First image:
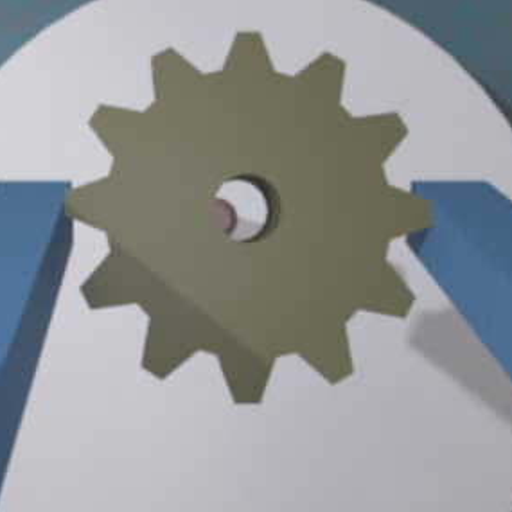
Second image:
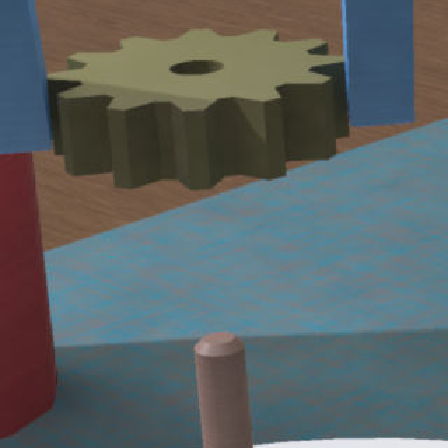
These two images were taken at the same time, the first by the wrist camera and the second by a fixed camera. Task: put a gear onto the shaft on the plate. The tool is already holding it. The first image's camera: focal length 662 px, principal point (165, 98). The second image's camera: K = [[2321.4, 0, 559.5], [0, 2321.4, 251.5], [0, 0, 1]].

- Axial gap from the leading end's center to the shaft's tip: 36.0 mm
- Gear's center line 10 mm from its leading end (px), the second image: (198, 87)
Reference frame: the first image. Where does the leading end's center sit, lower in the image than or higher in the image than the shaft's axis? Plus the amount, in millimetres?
Higher, 0.6 mm
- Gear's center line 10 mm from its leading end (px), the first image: (244, 208)
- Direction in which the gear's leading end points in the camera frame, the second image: [0.03, 0.93, 0.35]
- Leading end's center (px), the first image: (237, 210)
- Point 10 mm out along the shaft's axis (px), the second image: (213, 285)
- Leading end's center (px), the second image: (203, 142)
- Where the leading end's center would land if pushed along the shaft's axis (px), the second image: (220, 336)
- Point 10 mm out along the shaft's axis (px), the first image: (221, 217)
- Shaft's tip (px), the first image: (217, 218)
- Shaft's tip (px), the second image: (218, 337)
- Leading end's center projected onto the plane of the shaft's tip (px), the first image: (218, 215)
